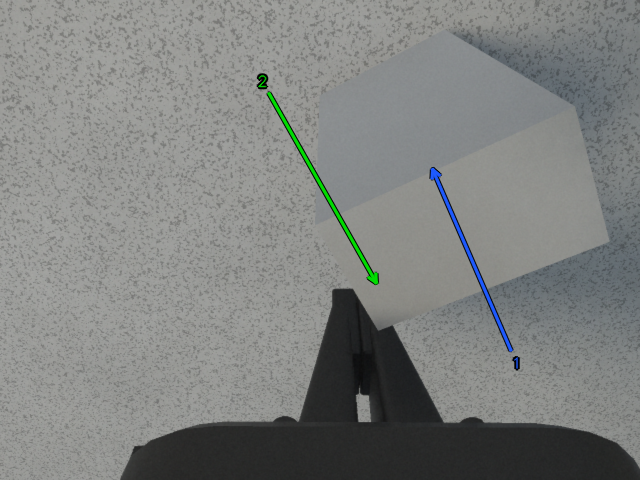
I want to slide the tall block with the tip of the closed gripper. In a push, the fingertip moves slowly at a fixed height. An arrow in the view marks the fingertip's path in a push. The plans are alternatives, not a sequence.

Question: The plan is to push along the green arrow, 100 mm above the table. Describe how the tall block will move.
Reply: It starts to tip over.

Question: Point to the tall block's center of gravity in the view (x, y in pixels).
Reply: (418, 145)

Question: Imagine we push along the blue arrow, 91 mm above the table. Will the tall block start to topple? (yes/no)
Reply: yes
